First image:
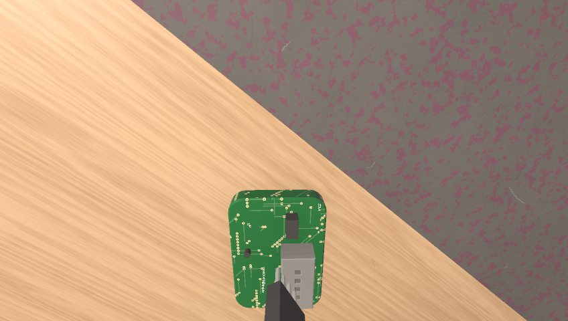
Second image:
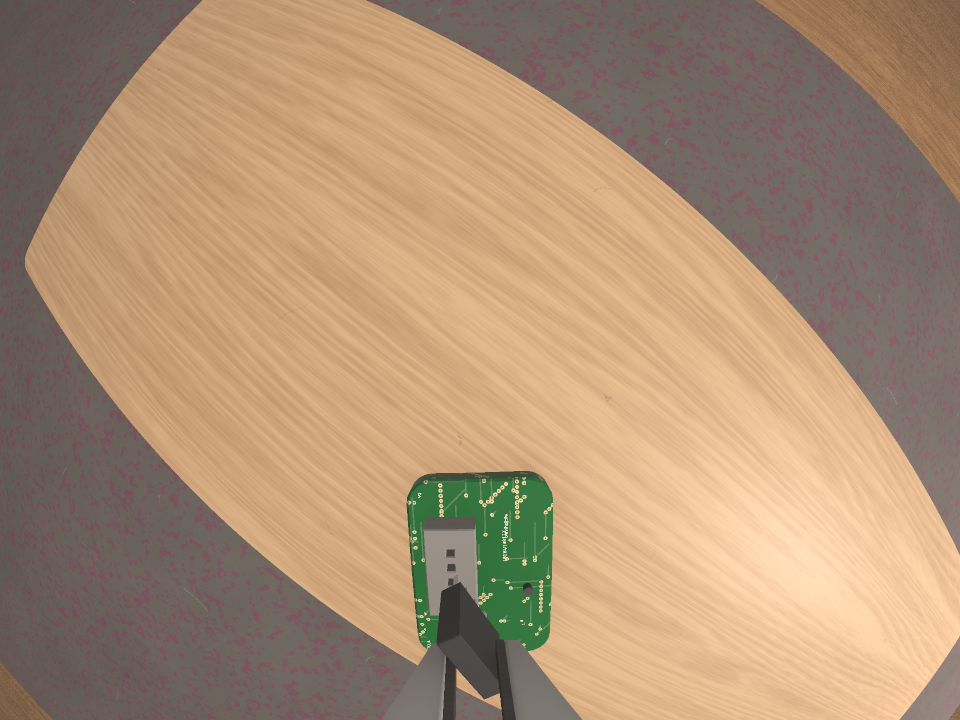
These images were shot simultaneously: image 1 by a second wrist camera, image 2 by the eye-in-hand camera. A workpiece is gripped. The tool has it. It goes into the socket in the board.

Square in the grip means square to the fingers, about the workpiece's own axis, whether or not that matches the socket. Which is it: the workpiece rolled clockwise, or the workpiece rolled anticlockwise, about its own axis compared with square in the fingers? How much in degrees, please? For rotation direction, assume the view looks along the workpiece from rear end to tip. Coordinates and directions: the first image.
29 degrees anticlockwise

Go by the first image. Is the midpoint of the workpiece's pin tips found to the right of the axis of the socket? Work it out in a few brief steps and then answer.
Tip at (286, 280), socket at (297, 285)
Gap along the axis ≈ 2.7 mm
Pushed straight in, it lands at (285, 276)
Its miss has a component of 11.3 px to the left
Scale that way ≈ 2.14 px/mm
Offset = 11.3 / 2.14 = 5.3 mm
So: no

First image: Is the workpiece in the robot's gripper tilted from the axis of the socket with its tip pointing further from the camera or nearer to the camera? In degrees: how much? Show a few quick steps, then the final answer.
If it were straight, the workpiece would be seen about 46° from end-on
It's seen about 45° from end-on
Its rear end leans 46 - 45 = 1° nearer to the camera, so its tip points further from the camera
So: 1 degree further

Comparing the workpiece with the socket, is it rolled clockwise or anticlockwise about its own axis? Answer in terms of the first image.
anticlockwise

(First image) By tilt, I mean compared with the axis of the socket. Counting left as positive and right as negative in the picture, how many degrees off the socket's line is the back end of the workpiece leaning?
2°

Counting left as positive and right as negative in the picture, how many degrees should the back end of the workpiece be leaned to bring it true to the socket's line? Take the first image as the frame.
-2°

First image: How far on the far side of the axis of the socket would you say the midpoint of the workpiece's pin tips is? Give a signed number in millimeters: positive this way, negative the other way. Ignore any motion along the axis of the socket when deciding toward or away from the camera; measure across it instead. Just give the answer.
-6.3

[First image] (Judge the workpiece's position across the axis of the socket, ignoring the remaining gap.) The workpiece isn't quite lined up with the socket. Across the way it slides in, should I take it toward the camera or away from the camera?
away
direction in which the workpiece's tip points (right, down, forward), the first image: [0.00, -0.33, 0.94]
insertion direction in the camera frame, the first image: [-0.03, -0.33, 0.94]
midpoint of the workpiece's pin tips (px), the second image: (470, 595)
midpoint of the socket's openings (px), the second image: (451, 575)
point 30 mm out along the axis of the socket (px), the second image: (444, 630)
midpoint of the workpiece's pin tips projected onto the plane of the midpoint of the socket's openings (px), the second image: (470, 591)
